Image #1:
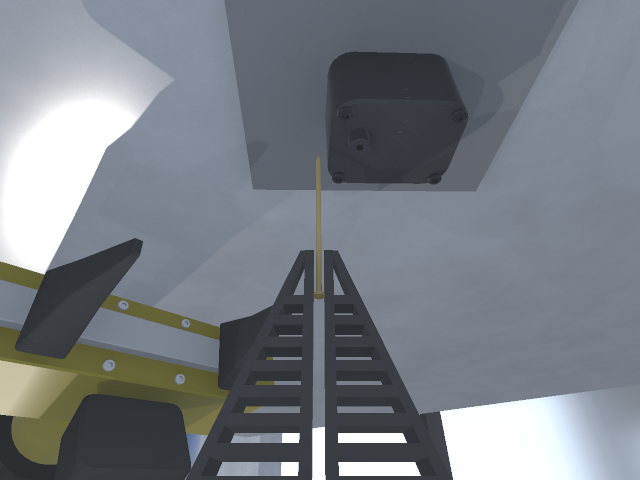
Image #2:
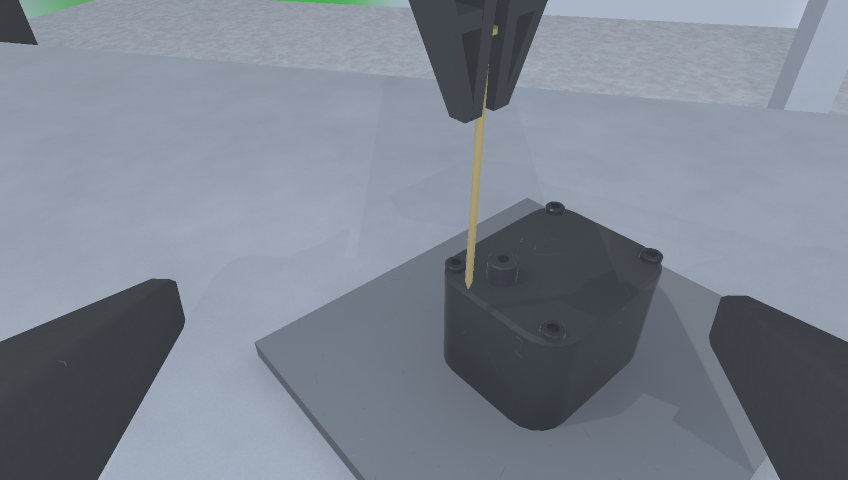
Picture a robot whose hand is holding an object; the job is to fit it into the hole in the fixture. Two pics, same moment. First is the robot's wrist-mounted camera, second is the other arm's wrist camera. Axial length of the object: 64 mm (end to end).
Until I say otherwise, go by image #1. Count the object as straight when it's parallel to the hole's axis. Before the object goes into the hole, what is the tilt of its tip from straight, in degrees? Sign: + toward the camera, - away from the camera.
+2°
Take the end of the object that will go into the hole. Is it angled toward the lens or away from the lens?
Toward the lens
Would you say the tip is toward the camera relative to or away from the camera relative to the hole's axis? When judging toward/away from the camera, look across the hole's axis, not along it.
away
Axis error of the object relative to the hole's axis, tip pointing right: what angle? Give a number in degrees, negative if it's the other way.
1
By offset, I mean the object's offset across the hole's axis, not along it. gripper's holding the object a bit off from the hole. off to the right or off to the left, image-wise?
to the left
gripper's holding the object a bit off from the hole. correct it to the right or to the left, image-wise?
to the right
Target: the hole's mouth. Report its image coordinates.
(359, 147)
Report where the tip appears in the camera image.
(318, 155)
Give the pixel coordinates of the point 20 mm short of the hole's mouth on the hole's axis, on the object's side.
(364, 182)
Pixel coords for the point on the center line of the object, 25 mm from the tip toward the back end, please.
(318, 202)
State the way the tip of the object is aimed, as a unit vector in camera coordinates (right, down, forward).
[-0.01, -0.83, 0.56]
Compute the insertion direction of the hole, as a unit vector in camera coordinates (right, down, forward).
[-0.02, -0.81, 0.58]
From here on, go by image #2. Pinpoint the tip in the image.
(468, 288)
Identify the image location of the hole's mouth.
(503, 258)
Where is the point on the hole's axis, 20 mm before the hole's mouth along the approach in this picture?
(509, 196)
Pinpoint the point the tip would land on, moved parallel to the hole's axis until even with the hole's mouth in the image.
(468, 292)
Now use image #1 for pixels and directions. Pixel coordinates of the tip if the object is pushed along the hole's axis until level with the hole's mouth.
(318, 153)
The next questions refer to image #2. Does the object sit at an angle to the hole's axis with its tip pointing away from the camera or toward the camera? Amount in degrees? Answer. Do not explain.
away, 2°
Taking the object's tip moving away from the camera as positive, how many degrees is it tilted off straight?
2°
